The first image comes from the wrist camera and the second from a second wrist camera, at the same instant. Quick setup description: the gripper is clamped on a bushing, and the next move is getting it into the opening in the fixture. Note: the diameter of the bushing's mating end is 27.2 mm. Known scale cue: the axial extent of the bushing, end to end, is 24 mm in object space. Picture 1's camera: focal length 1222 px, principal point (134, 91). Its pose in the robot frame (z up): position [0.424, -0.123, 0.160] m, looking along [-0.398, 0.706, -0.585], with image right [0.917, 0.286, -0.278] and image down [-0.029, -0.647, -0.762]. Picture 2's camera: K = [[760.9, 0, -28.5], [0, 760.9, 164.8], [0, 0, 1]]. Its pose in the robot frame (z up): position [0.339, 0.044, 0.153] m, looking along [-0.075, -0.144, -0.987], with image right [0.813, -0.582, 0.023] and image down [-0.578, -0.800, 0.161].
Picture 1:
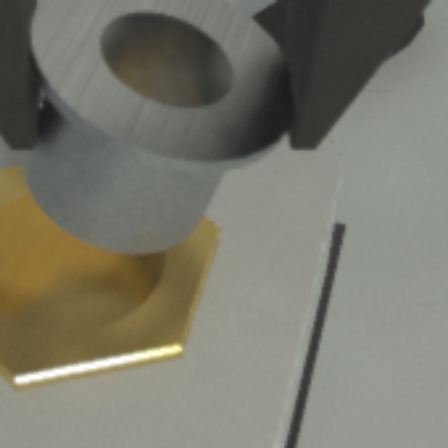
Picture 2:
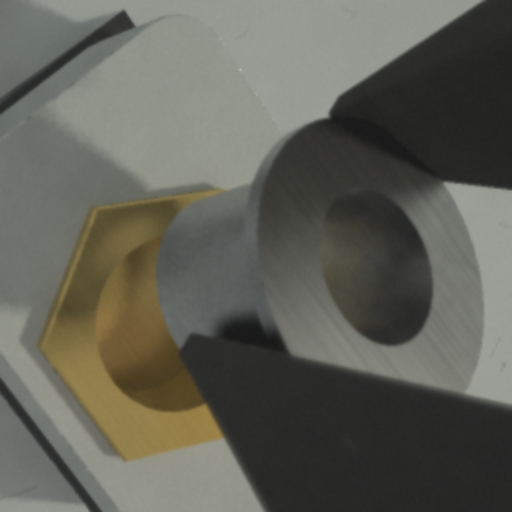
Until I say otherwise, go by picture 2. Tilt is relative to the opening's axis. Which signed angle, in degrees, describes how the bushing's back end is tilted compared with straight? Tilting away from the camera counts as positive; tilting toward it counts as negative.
+5°
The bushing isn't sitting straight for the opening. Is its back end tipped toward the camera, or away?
Away
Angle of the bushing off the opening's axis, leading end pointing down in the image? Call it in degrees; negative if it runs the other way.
16
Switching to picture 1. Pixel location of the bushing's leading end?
(115, 179)
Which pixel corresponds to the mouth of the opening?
(70, 253)
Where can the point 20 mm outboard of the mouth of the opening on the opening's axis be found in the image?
(65, 160)
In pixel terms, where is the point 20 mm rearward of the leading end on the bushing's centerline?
(158, 79)
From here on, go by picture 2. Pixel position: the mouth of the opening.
(177, 322)
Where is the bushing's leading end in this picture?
(233, 288)
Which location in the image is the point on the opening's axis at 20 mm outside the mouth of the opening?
(254, 350)
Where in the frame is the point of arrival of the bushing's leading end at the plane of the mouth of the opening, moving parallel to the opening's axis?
(186, 276)
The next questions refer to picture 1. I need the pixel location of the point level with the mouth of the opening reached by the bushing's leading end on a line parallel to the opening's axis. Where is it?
(116, 237)
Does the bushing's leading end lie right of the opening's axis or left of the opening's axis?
right
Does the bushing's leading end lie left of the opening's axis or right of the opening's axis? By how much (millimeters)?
right, 7.0 mm
